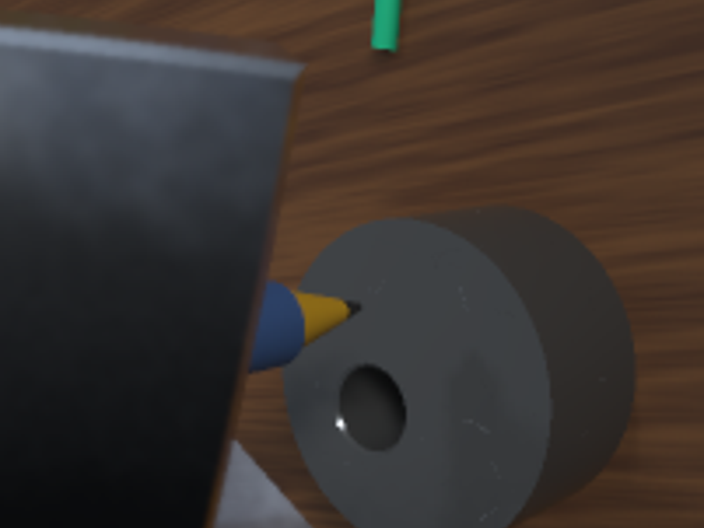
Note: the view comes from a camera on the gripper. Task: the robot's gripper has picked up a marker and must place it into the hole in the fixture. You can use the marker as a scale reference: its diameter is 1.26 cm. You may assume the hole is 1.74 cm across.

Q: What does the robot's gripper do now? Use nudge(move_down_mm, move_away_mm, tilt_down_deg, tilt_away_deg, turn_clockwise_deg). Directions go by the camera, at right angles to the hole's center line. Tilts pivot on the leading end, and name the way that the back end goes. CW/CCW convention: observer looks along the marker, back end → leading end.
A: nudge(18.0, 32.0, 1, 0, 0)

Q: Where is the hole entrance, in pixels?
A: [369, 409]

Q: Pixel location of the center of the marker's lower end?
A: [359, 306]

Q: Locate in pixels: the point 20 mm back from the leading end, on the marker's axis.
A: [272, 324]

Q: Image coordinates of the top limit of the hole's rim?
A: [358, 367]

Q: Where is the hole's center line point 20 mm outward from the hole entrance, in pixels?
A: [301, 431]

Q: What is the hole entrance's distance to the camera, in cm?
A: 22.4 cm

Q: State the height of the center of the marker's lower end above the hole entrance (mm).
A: 31.7 mm

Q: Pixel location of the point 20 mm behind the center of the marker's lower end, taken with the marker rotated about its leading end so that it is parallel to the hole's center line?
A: [272, 325]

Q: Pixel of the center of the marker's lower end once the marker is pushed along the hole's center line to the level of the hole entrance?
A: [470, 282]
